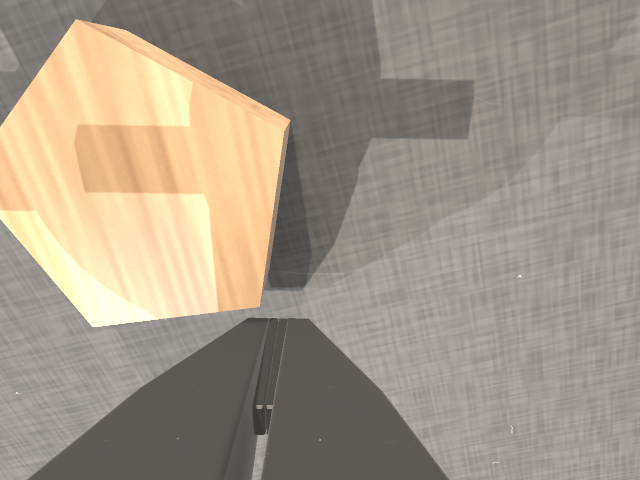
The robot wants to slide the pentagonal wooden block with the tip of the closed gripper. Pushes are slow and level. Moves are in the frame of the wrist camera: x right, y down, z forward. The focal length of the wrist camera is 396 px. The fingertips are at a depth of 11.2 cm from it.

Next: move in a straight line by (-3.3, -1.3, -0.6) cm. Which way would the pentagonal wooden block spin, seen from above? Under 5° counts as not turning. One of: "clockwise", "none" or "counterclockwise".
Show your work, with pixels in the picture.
The push goes from (279, 329) to (152, 284).
In the picture, it goes mostly left.
The center of mass is at (155, 192). Projected to the push's height, it's at (151, 195).
The push's line passes below the center of mass.
Pushing left, below the center of mass, turns it clockwise.
Answer: clockwise

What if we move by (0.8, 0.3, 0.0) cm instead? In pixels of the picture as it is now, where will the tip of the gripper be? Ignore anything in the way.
(308, 341)
